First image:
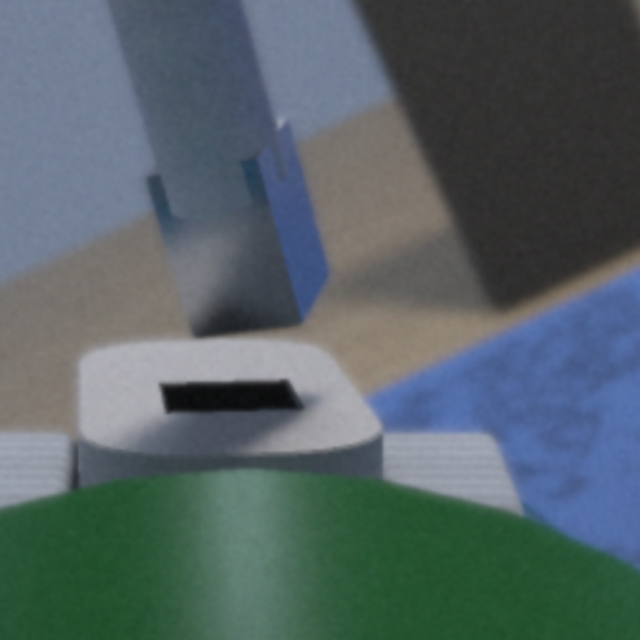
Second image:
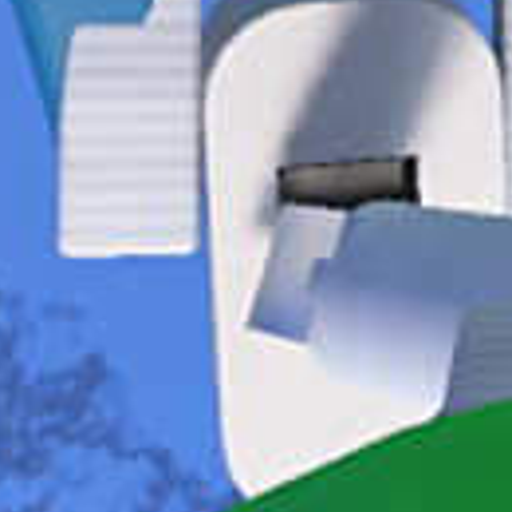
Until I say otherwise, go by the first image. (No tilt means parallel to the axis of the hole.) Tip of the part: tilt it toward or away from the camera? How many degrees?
Toward, 12°
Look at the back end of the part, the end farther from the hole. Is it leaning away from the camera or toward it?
Toward it
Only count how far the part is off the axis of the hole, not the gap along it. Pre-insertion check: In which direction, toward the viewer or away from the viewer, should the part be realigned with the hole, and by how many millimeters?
Toward the viewer, 1.9 mm
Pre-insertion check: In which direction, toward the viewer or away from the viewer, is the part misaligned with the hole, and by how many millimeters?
Away from the viewer, 1.9 mm
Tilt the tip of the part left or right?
Left
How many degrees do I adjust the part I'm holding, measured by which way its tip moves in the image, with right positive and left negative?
-14°
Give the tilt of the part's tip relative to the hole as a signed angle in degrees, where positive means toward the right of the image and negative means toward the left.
+14°
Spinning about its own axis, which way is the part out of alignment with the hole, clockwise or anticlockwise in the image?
It's out clockwise.
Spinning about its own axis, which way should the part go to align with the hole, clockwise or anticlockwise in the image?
It should go anticlockwise.
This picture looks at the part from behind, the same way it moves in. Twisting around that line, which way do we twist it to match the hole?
Counterclockwise.
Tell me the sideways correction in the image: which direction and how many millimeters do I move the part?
Left, 2.5 mm
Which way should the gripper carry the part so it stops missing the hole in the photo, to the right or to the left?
It should carry it to the left.
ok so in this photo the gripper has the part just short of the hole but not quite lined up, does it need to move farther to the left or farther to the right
farther to the left
